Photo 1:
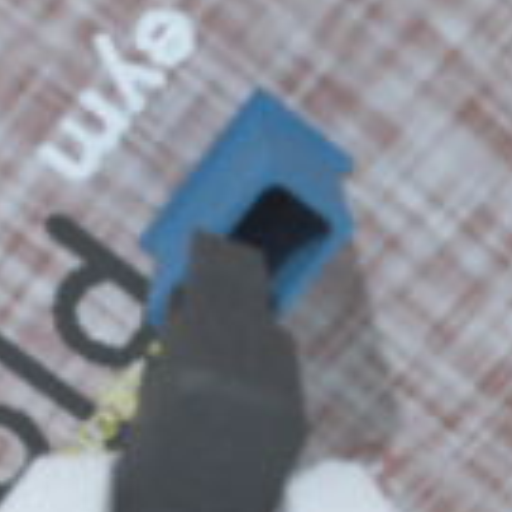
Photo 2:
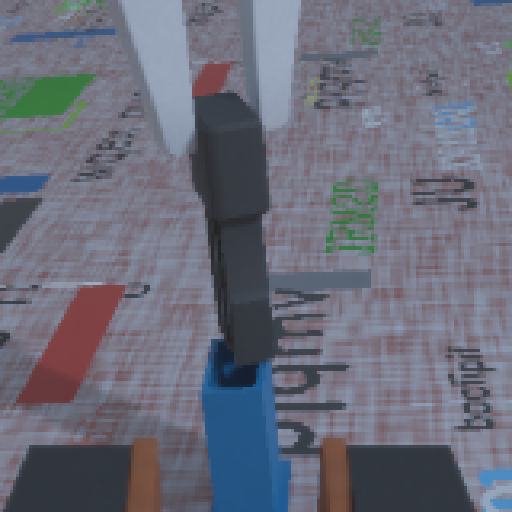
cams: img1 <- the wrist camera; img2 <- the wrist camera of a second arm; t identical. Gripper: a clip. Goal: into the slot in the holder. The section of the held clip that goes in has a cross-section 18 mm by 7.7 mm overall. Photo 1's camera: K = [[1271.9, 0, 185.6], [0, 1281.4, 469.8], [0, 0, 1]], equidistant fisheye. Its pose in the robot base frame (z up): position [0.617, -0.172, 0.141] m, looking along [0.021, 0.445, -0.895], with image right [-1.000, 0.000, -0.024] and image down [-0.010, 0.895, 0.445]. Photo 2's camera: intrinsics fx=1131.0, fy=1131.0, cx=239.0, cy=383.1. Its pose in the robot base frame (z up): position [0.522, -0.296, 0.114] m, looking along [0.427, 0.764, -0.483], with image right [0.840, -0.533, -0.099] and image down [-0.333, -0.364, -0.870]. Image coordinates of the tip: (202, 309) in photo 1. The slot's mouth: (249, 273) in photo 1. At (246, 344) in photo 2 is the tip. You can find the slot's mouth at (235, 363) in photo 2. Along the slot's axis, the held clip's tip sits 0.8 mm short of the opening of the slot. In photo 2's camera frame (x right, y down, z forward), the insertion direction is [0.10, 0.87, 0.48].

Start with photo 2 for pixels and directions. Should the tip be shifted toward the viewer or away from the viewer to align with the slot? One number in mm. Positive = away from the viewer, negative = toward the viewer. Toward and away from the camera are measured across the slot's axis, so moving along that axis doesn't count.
-5.7
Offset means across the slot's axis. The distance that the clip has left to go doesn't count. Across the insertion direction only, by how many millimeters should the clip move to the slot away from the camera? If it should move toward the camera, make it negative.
-5.7 mm
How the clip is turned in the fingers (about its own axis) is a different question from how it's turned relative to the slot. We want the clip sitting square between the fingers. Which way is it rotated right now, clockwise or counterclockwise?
Right now it's rotated clockwise, by 19°.
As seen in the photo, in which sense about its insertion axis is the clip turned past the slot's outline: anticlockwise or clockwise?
anticlockwise
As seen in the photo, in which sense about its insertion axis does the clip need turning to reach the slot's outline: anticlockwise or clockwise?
clockwise
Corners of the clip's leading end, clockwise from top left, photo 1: (194, 226), (264, 252), (209, 388), (142, 365)
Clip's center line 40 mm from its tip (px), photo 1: (195, 484)
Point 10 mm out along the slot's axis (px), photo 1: (251, 304)
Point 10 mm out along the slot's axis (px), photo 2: (230, 315)
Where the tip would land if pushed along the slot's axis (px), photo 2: (246, 348)
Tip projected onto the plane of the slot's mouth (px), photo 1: (202, 306)
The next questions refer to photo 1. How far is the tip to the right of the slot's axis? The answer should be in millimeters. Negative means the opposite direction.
-5.0
